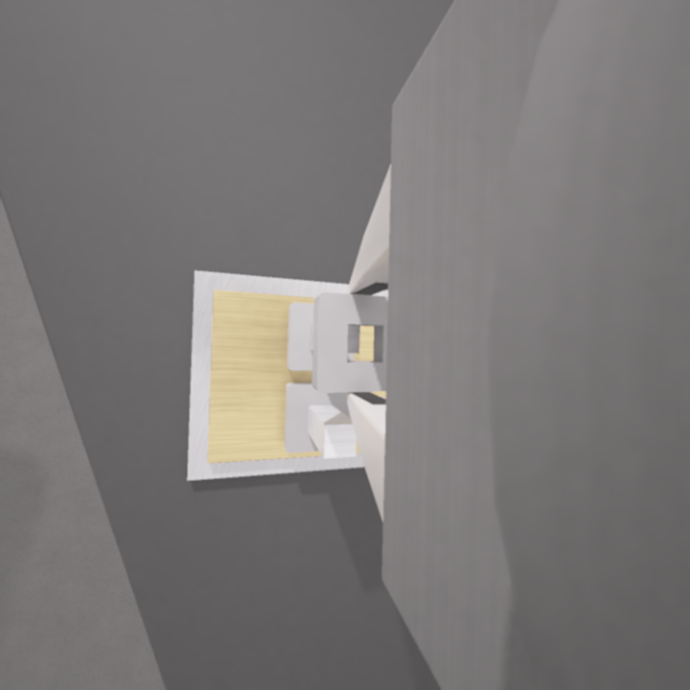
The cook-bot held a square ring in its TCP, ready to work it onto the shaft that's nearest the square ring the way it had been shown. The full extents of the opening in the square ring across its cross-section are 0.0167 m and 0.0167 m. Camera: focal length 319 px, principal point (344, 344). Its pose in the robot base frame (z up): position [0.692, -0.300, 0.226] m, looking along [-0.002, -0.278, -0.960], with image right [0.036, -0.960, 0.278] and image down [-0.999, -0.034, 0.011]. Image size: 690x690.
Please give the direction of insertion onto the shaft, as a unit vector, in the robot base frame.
[0.00, 0.00, -1.00]
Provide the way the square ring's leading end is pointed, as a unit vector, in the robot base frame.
[0.00, 0.00, -1.00]
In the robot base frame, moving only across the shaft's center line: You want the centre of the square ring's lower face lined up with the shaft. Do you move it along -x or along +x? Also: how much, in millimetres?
3.2 mm +x
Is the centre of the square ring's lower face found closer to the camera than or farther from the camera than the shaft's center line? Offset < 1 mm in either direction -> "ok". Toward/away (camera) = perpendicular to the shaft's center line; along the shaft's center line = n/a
Farther
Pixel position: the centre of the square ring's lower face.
(357, 343)
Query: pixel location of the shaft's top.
(344, 336)
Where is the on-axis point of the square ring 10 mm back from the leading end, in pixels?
(364, 343)
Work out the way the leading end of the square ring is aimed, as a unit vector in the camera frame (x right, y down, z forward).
[-0.28, -0.01, 0.96]
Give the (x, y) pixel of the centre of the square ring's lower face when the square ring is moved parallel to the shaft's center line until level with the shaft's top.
(352, 343)
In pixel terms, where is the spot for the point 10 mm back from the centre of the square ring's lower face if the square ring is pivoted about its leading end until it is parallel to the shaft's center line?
(364, 343)
